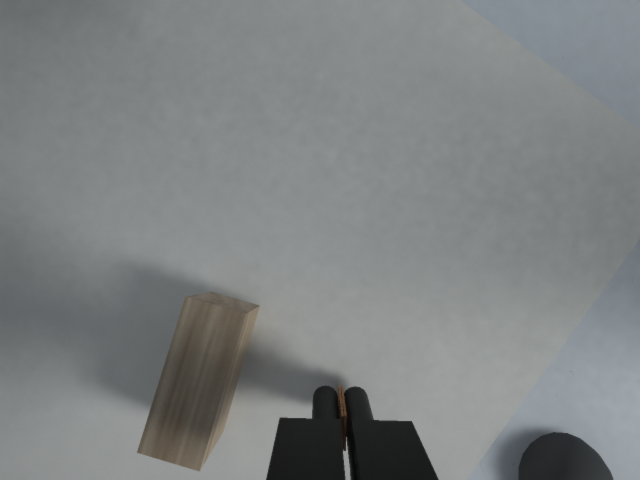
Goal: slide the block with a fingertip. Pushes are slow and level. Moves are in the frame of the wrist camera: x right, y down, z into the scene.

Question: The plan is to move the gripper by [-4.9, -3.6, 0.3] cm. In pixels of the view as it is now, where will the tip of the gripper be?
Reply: [230, 316]

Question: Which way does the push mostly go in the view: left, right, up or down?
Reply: left

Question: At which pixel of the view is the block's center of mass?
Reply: [206, 370]

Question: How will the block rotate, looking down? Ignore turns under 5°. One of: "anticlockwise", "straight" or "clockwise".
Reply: anticlockwise

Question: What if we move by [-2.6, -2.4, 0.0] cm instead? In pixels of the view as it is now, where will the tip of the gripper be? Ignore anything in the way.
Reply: [282, 345]
